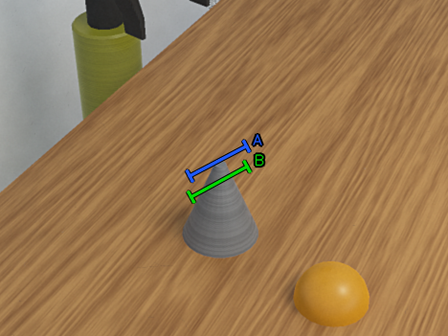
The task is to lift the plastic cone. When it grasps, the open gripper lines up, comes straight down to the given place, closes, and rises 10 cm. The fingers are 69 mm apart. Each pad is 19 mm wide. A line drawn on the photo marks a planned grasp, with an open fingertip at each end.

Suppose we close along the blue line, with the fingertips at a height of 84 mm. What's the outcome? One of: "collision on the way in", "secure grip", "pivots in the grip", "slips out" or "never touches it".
never touches it
